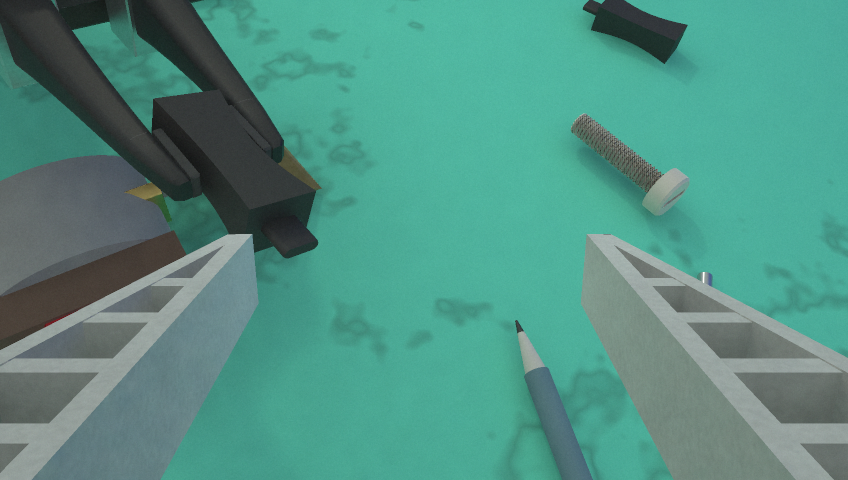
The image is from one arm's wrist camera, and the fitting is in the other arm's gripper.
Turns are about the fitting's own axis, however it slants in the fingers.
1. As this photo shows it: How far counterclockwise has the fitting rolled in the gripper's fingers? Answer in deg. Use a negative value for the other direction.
-11

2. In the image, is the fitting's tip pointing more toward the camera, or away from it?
toward
